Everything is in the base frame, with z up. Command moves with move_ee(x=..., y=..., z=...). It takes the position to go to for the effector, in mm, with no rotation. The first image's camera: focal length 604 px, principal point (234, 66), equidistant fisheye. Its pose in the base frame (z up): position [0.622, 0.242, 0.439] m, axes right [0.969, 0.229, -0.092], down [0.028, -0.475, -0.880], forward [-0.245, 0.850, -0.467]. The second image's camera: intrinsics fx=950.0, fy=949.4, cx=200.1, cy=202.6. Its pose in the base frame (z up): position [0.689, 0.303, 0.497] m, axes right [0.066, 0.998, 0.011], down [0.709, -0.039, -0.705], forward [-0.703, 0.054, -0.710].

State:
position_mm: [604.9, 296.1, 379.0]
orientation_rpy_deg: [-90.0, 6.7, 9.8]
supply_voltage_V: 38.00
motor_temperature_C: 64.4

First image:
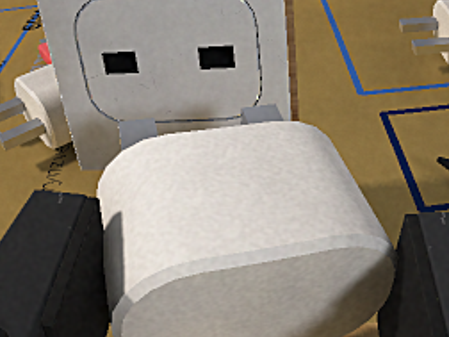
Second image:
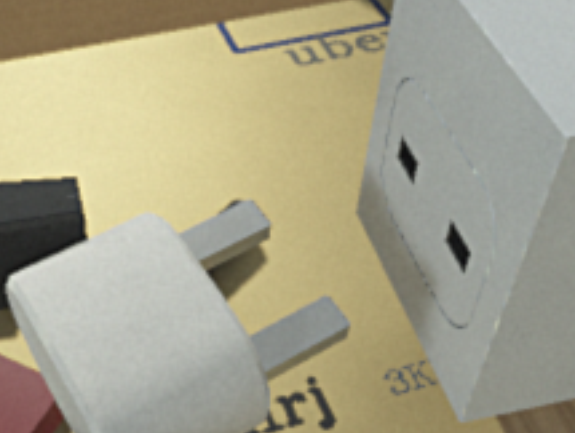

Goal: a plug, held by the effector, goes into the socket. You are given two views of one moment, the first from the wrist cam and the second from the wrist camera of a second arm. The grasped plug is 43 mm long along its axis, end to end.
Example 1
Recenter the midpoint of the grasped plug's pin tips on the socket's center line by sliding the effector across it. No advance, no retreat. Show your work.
Now at [604.9, 296.1, 379.0]
Move by [-10.1, -1.7, -1.9]
x: 604.9 - 10.1 = 594.8
y: 296.1 - 1.7 = 294.4
z: 379.0 - 1.9 = 377.1
So: move_ee(x=594.8, y=294.4, z=377.1)
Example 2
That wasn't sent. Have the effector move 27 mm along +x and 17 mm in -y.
move_ee(x=631.9, y=279.1, z=379.0)
